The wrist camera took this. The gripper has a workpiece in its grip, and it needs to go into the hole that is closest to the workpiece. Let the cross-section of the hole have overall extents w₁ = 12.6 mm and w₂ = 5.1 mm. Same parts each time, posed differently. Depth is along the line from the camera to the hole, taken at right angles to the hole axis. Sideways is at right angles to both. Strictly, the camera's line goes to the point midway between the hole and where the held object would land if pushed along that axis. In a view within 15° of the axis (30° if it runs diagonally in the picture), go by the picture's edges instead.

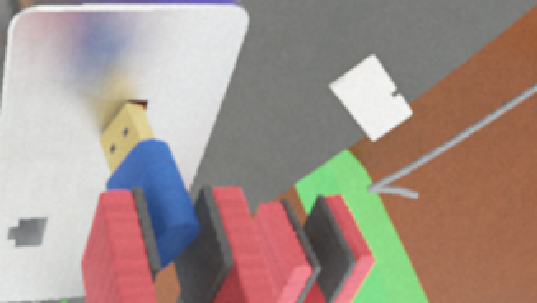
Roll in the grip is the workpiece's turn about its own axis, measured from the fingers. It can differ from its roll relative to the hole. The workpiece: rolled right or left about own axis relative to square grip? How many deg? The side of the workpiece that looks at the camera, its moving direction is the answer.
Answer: 22 deg right
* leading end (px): [120, 123]
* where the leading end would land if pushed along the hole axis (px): [119, 121]

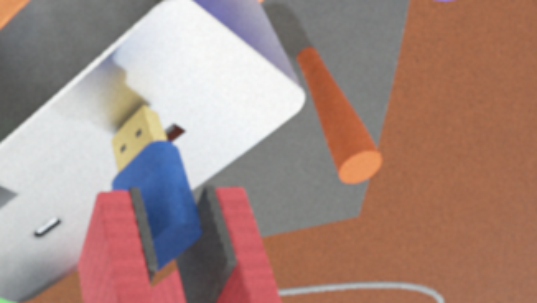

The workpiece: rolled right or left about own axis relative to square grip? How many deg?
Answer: 28 deg right

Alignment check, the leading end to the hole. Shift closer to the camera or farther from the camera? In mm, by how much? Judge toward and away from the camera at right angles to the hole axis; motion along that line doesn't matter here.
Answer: 9.4 mm farther
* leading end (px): [133, 125]
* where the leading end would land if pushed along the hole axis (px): [132, 120]

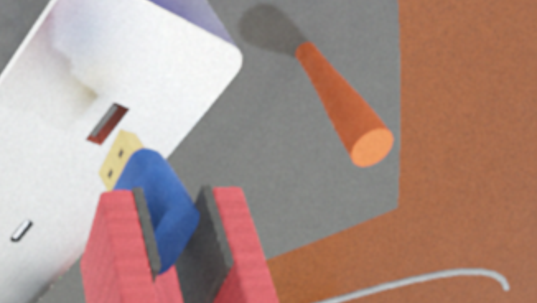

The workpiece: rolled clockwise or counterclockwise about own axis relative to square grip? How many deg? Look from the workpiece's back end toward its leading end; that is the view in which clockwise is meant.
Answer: 19 deg clockwise

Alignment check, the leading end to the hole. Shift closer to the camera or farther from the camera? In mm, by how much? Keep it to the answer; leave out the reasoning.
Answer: 0.2 mm closer
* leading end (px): [116, 152]
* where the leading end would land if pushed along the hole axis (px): [106, 125]
